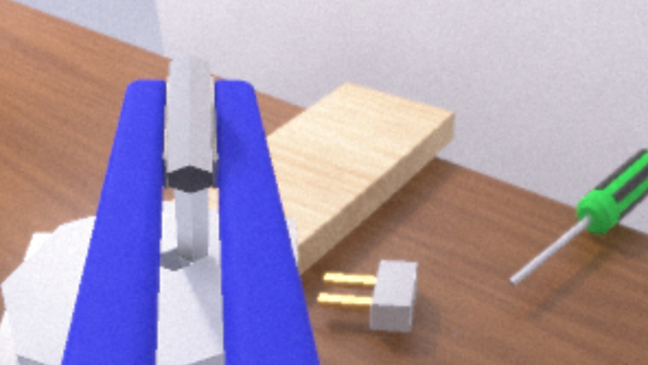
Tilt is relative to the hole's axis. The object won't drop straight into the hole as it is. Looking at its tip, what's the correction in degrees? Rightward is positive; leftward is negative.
+4°

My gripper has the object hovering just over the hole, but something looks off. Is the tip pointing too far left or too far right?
Too far left.

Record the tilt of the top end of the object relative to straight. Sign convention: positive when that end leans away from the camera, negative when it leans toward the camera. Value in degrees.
-23°

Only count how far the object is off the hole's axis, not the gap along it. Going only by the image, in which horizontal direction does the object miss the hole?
Rightward

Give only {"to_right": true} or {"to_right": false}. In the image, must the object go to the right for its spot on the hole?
{"to_right": false}
